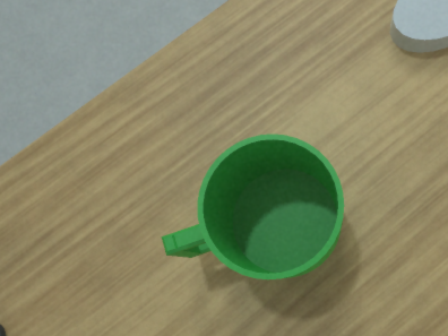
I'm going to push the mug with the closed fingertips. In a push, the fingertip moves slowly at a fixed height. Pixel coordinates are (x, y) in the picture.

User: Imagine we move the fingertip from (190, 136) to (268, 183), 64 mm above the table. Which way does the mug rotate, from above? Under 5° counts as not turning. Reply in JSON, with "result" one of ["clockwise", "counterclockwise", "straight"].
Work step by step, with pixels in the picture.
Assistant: In the picture, it goes mostly right.
The center of mass is at (272, 217). Projected to the push's height, it's at (266, 212).
The push's line passes above the center of mass.
Pushing right, above the center of mass, turns it clockwise.
Answer: {"result": "clockwise"}
